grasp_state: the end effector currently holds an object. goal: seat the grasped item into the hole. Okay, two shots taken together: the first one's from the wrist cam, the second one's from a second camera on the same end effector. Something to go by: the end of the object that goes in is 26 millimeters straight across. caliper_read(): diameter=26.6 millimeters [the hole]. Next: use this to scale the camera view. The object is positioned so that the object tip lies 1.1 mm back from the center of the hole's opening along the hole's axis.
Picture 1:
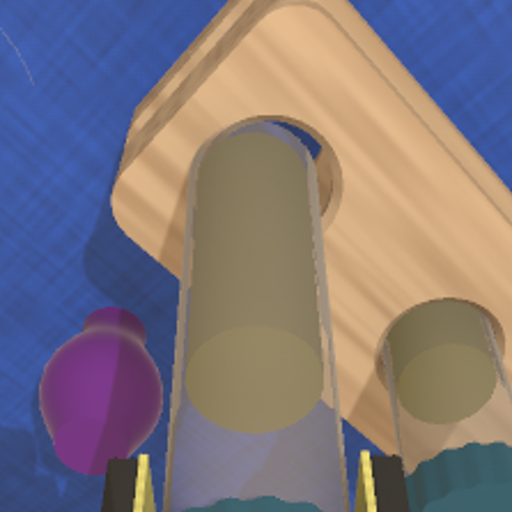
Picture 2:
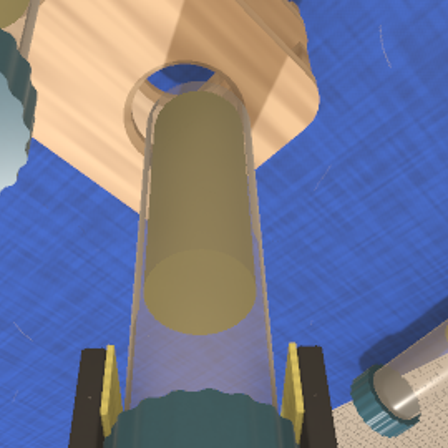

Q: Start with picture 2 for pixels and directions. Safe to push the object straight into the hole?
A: Not yet. Tilt the object's back end 4 degrees away from the camera, pivoting on its leading end. Shift the object 3 mm left and 2 mm towards the camera. Then slide it straight in.
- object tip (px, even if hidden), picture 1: [252, 181]
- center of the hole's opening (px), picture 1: [268, 190]
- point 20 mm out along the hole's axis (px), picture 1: [269, 237]
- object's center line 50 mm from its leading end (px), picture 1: [254, 336]
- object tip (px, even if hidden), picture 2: [198, 129]
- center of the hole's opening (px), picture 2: [184, 119]
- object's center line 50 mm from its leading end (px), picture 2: [199, 256]
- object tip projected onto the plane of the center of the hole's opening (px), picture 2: [198, 127]
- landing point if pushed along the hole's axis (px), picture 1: [252, 179]
